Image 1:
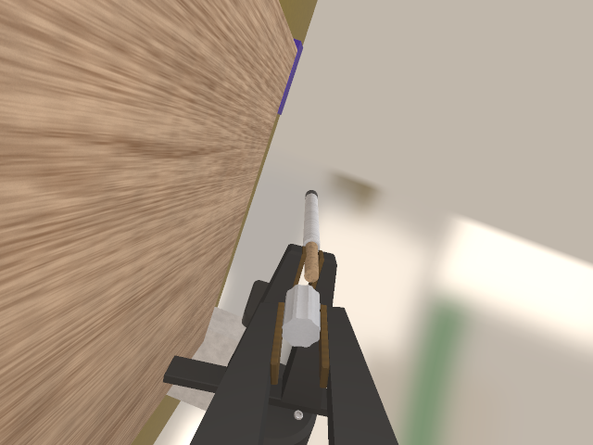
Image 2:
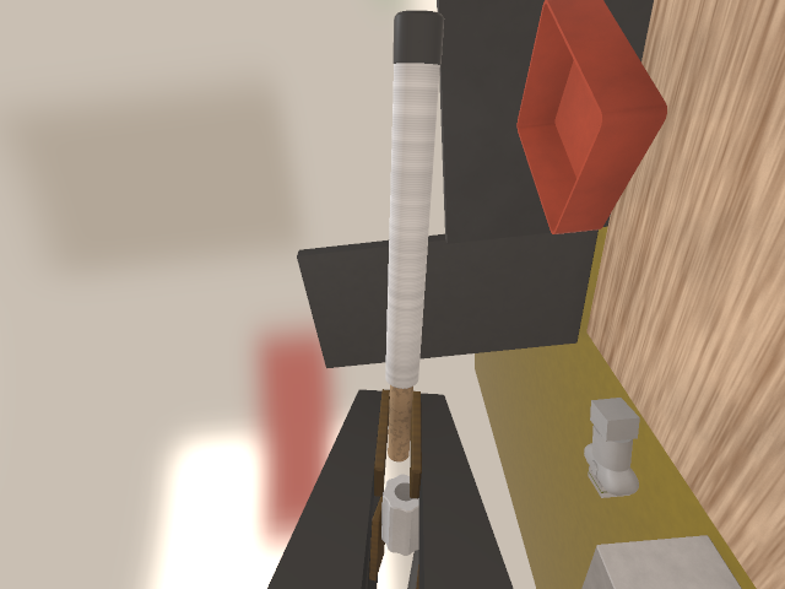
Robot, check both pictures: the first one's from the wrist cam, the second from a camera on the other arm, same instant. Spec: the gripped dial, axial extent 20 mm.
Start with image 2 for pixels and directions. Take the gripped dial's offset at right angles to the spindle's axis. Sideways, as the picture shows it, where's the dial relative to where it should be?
Too far right
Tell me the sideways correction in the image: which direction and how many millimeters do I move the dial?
Left, 3 mm
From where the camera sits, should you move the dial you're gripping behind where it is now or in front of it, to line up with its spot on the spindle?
Behind
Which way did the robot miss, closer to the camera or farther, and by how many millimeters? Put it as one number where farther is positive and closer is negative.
-3 mm
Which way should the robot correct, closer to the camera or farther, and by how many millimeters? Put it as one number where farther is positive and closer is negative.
+3 mm
